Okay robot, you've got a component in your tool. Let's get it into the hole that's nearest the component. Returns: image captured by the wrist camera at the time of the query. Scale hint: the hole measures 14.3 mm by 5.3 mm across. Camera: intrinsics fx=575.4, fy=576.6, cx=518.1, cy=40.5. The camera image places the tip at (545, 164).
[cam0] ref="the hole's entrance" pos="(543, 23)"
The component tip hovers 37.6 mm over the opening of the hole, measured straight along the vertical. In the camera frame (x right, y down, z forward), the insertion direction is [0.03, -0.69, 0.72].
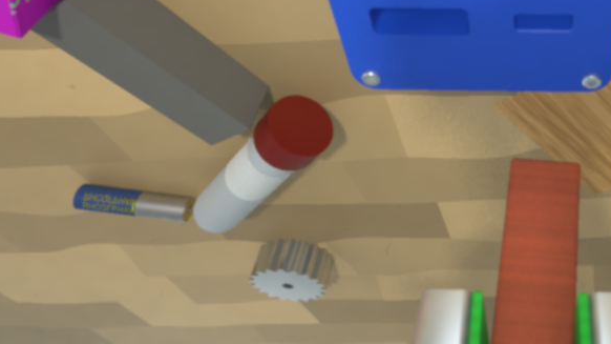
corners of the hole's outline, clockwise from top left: (514, 14), (573, 15), (572, 31), (514, 30)
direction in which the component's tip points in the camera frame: [0.09, -0.80, 0.59]
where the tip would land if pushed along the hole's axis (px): (544, 38)
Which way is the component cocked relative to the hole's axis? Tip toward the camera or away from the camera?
toward
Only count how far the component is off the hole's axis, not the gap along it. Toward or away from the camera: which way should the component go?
Toward the camera
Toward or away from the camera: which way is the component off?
Away from the camera
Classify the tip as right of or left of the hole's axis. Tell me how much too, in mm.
right, 0.3 mm
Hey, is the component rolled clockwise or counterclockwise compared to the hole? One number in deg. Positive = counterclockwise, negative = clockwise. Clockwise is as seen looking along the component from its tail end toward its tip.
0.0
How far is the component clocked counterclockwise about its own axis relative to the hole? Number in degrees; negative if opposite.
0.0
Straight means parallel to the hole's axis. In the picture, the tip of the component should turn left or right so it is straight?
left
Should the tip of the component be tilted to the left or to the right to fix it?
The tip should be tilted to the left.
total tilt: 10.6 degrees
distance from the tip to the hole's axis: 5.2 mm
